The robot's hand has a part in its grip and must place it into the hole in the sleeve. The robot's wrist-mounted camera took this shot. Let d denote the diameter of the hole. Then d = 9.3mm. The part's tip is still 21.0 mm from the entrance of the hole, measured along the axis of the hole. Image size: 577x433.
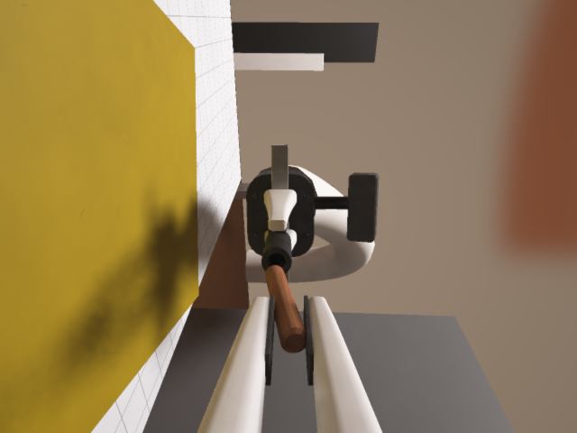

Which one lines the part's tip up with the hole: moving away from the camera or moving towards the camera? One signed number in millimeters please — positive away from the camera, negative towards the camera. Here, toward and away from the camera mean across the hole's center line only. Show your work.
Tip at (274, 273), hole at (276, 262)
Gap along the axis ≈ 21.0 mm
Pushed straight in, it lands at (275, 258)
Its miss has a component of 3.1 px towards the camera
Scale that way ≈ 1.77 px/mm
Offset = 3.1 / 1.77 = 1.8 mm
=> 1.8

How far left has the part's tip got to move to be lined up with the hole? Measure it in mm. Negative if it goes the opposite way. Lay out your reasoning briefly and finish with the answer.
Tip at (274, 273), hole at (276, 262)
Gap along the axis ≈ 21.0 mm
Pushed straight in, it lands at (275, 258)
Its miss has a component of 1.2 px left
Scale that way ≈ 1.86 px/mm
Offset = 1.2 / 1.86 = 0.6 mm
=> -0.6

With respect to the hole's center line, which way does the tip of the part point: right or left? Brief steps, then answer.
Tip at (274, 273)
50 mm back along its center line: (290, 326)
If it were straight, that would be at (268, 327)
The difference has a component of 21.6 px right
At about 2.92 px/mm, that's 21.6 / 2.92 = 7.4 mm
Its back end leans asin(7.4 / 50) = 9° that way, so its tip points left
=> Left

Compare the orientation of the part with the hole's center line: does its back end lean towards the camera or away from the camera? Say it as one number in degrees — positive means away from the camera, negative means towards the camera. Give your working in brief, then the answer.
Tip at (274, 273)
50 mm back along its center line: (290, 326)
If it were straight, that would be at (268, 327)
The difference has a component of 2.2 px towards the camera
At about 2.67 px/mm, that's 2.2 / 2.67 = 0.8 mm
Its back end leans asin(0.8 / 50) = 1° that way, so its tip points away from the camera
=> -1

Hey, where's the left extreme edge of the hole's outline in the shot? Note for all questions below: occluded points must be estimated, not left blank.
(268, 261)

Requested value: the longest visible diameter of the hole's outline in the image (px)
17

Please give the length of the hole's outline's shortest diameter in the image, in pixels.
16

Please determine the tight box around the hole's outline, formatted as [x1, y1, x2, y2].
[268, 253, 285, 270]

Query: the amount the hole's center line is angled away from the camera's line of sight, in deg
20

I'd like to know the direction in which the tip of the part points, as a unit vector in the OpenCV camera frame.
[-0.14, -0.20, 0.97]

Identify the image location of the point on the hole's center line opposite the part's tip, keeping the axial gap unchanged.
(275, 276)
